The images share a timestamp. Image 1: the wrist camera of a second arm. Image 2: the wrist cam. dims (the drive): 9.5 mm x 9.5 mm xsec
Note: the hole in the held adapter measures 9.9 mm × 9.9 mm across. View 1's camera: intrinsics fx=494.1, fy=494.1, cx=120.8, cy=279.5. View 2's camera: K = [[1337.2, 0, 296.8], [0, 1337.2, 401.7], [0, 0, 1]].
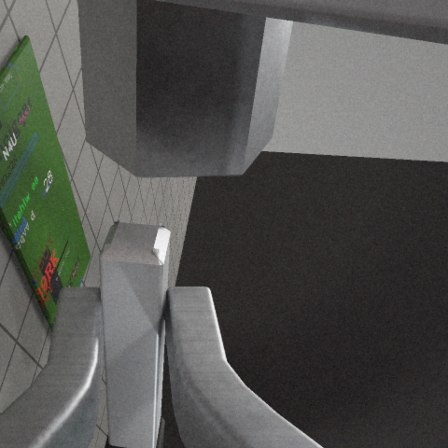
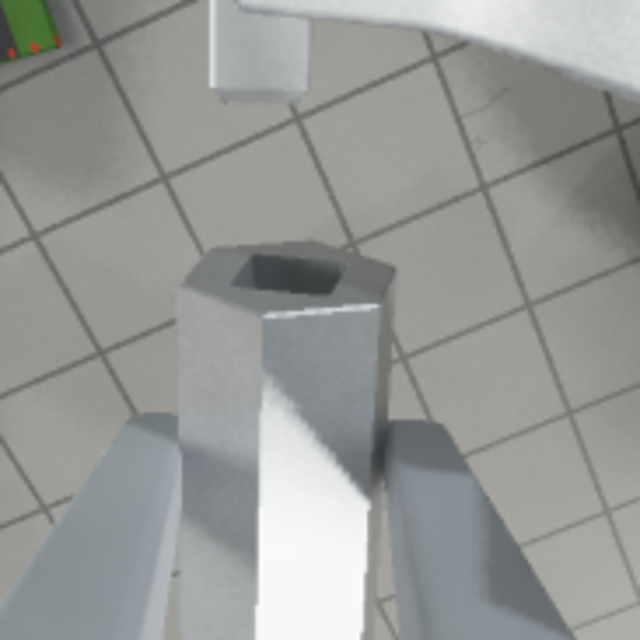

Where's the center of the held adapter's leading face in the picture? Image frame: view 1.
[179, 141]
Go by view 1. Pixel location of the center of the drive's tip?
[135, 234]
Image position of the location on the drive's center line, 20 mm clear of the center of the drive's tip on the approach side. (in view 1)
[135, 97]
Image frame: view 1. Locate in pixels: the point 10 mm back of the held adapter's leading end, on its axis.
[184, 53]
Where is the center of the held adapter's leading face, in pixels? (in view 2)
[290, 274]
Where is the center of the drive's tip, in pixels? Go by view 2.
[260, 95]
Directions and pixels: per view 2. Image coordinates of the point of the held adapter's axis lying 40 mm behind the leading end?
[280, 617]
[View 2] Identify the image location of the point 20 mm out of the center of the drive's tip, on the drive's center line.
[257, 290]
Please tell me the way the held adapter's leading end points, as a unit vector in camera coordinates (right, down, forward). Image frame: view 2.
[0.03, -0.90, -0.43]
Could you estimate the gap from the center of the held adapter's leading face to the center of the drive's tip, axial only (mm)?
16.0 mm
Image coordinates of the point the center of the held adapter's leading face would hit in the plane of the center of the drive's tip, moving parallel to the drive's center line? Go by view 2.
[294, 110]
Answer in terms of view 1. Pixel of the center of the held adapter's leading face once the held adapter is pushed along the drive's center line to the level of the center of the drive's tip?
[172, 250]
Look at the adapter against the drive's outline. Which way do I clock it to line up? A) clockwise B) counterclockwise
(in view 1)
A
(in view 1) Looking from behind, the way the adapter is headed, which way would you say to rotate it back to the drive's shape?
Clockwise.
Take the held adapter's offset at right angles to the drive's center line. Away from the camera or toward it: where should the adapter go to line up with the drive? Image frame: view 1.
Away from it
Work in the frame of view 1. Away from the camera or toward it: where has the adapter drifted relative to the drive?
Toward it
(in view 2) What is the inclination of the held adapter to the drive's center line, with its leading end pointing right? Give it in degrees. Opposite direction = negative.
0
